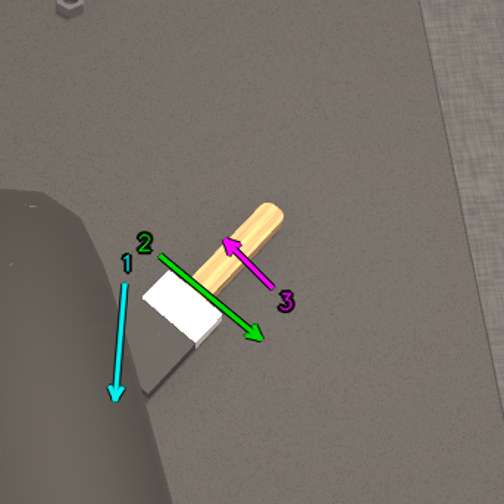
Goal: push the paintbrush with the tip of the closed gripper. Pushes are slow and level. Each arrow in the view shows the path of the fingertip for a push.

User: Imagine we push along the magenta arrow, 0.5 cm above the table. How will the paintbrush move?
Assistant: It slides, and turns counterclockwise by about 20° (seen from above).
